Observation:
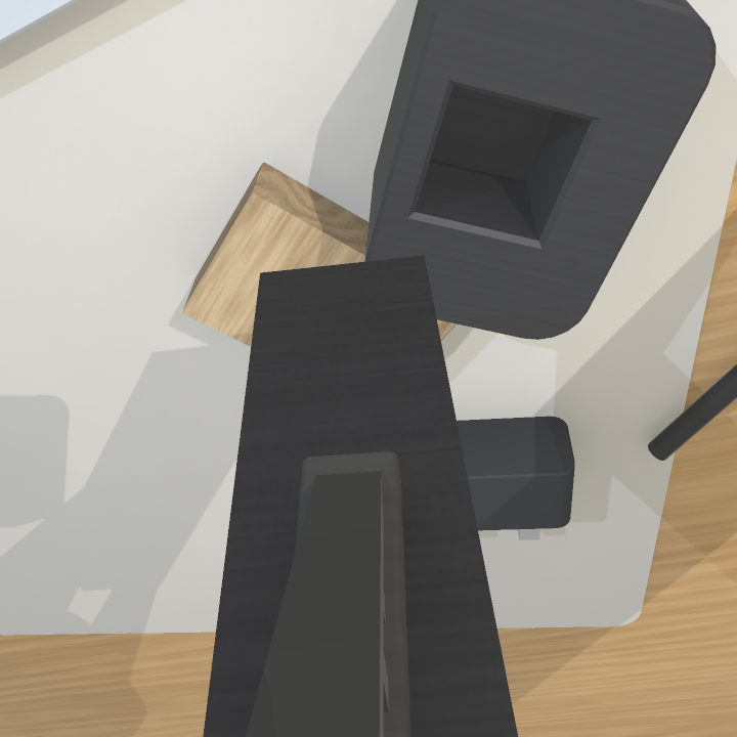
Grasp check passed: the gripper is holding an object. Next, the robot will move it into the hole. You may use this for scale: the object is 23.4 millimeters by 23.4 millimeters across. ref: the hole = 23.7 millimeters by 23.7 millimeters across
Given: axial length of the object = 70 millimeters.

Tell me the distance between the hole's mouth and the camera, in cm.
13.8 cm
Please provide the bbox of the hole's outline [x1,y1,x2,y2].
[414, 87, 592, 243]
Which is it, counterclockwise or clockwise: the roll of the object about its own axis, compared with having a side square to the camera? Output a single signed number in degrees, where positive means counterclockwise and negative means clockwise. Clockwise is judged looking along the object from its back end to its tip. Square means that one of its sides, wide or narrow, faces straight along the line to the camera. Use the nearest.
4
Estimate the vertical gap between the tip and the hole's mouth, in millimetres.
32 mm
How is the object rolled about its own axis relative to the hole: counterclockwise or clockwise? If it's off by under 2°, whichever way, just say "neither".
counterclockwise
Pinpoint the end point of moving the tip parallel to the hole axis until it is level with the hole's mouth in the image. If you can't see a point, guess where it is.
x=363, y=221
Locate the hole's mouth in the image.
x=499, y=171
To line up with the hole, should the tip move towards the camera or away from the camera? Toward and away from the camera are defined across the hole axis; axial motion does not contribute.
towards
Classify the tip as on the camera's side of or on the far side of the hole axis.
far side
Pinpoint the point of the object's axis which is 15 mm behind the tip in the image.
x=354, y=395
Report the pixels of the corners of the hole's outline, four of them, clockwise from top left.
x=453, y=87, x=592, y=123, x=539, y=243, x=414, y=214
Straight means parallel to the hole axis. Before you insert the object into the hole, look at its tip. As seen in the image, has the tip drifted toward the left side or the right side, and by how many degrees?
The left side, 6 degrees
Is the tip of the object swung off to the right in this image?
No.
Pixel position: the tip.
x=351, y=330
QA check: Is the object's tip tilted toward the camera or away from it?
The tip is tilted 2° away from the camera.
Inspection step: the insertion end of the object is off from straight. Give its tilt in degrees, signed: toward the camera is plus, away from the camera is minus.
-2°
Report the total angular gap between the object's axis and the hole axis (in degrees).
6°
